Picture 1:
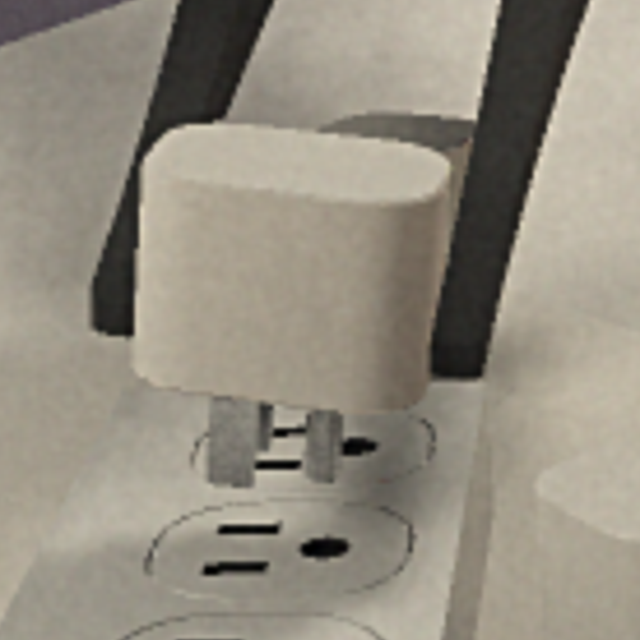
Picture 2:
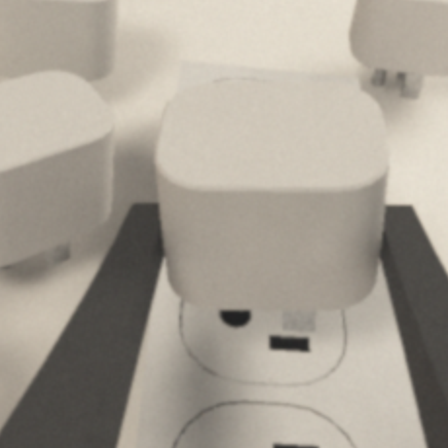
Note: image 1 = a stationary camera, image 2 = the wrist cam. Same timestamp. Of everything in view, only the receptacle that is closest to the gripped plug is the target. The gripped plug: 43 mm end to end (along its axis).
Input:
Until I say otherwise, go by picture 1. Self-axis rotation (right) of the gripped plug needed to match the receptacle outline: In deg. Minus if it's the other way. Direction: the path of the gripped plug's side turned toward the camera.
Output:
2
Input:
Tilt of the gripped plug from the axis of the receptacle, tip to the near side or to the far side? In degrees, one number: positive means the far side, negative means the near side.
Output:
1
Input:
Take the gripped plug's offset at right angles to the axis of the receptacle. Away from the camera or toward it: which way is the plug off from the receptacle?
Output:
away
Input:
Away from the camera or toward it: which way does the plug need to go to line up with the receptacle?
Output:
toward
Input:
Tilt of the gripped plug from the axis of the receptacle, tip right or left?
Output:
left
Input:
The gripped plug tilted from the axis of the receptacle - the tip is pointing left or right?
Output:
left
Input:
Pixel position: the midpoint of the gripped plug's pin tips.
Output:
[276, 472]
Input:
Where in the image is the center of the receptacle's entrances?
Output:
[280, 548]
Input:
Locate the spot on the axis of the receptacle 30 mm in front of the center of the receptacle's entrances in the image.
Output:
[262, 333]
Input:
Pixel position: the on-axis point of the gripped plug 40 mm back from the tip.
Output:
[296, 185]
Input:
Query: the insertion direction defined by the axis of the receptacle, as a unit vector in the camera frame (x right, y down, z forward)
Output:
[0.09, 0.97, 0.24]
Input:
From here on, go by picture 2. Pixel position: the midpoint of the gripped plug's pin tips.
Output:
[271, 302]
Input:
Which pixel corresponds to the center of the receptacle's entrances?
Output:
[263, 316]
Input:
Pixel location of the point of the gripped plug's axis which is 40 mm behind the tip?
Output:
[271, 145]
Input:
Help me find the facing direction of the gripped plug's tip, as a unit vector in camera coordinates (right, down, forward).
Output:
[0.01, 0.84, 0.54]
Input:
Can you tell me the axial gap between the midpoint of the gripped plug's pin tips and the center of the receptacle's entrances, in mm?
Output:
9 mm
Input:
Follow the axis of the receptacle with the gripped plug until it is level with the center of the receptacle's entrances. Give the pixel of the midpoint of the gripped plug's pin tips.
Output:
[265, 332]
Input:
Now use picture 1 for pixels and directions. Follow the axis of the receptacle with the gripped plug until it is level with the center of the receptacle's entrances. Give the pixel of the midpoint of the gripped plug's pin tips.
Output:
[282, 536]
